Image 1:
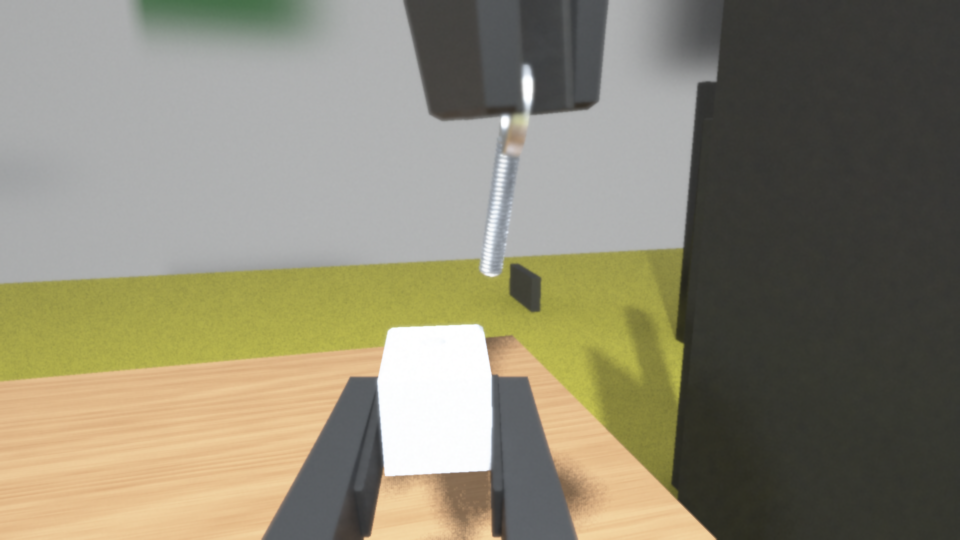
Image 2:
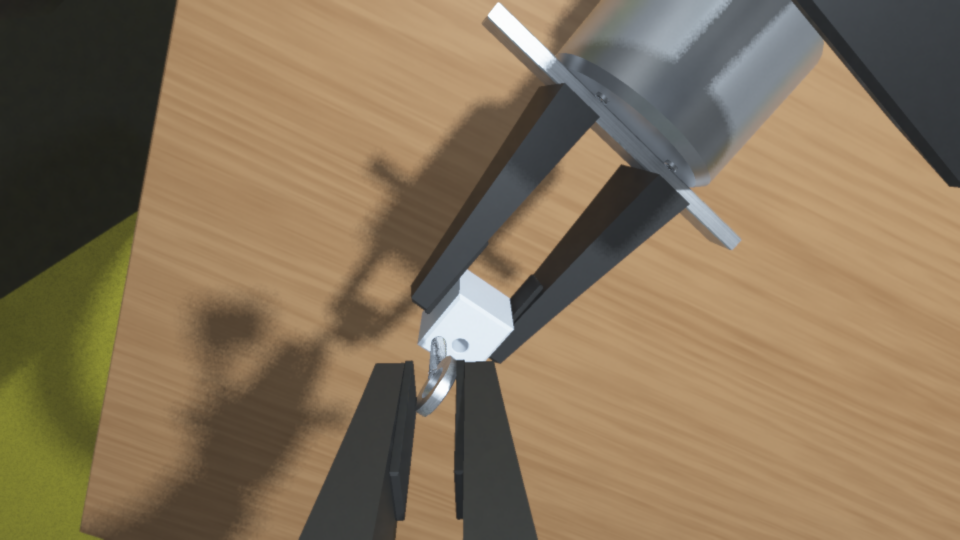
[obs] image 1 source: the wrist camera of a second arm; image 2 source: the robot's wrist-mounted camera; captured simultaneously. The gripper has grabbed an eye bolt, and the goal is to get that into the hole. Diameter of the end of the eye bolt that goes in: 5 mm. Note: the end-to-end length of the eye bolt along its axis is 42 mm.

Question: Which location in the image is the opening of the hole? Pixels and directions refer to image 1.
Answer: (433, 340)
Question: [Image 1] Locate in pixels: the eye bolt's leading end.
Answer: (490, 270)
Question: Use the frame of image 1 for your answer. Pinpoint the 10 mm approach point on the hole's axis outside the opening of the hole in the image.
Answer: (431, 301)
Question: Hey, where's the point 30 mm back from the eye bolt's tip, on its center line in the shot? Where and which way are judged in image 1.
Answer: (510, 133)
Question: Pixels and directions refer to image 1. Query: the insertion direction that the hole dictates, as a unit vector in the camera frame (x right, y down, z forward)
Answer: [0.01, 0.95, 0.32]
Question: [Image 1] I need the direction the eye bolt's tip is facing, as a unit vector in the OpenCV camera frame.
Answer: [-0.12, 0.85, 0.51]
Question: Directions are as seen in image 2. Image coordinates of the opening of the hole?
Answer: (460, 346)
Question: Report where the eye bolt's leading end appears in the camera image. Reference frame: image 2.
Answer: (438, 343)
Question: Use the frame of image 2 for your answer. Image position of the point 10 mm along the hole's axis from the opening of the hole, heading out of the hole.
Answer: (459, 362)
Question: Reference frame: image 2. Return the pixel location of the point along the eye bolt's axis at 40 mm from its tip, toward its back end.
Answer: (436, 395)
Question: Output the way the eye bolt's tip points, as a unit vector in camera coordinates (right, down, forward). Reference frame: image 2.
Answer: [-0.06, -0.18, 0.98]
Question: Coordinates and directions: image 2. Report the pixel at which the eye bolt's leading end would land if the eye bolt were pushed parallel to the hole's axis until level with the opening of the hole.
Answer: (441, 313)
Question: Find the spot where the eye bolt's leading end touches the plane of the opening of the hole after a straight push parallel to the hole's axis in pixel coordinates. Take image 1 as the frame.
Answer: (490, 351)
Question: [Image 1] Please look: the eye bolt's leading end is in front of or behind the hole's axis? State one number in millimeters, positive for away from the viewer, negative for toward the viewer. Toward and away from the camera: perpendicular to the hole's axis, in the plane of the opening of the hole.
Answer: -7
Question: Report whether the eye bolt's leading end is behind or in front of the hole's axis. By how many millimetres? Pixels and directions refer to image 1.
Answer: In front, 7 mm
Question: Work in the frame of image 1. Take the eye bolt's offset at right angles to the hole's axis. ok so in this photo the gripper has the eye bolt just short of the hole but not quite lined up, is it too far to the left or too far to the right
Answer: too far to the right
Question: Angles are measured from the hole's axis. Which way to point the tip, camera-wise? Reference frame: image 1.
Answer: Toward the camera.
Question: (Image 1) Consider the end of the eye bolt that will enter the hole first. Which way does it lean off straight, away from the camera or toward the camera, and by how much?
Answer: Away from the camera, 13°
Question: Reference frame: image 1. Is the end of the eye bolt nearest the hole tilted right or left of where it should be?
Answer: left
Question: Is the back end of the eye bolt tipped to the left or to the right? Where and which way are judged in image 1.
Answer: right
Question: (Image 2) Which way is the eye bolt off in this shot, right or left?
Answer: It's off to the left.
